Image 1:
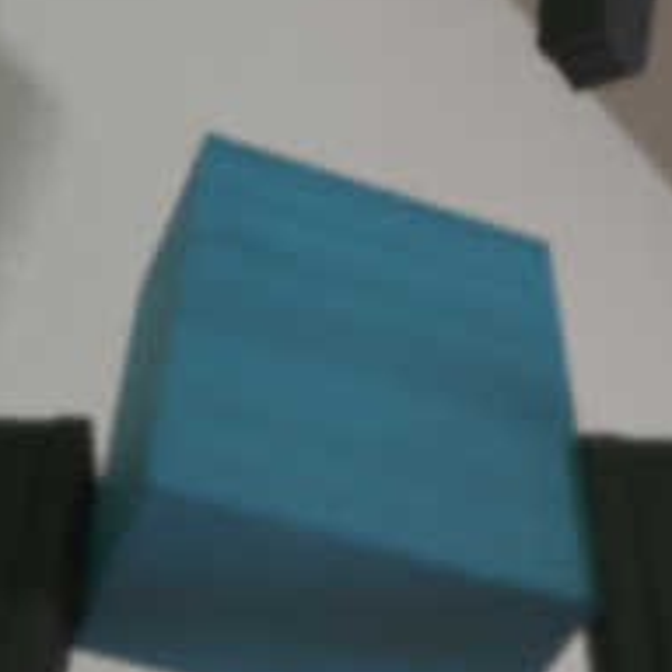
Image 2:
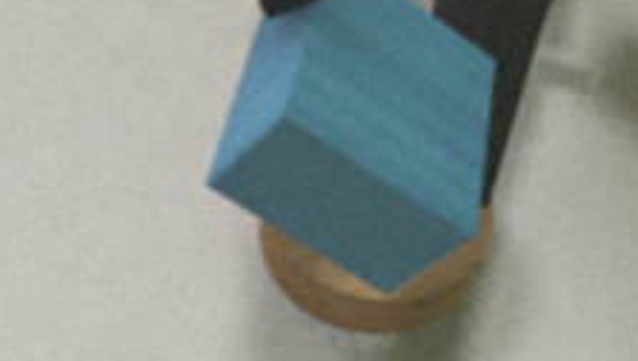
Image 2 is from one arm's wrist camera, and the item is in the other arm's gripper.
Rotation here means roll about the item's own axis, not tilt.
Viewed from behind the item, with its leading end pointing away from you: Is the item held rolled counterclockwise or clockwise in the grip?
clockwise

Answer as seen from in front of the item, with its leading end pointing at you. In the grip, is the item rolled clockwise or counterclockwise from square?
counterclockwise

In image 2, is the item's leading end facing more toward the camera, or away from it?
toward

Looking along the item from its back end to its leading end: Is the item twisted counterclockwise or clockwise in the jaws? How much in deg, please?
20° clockwise
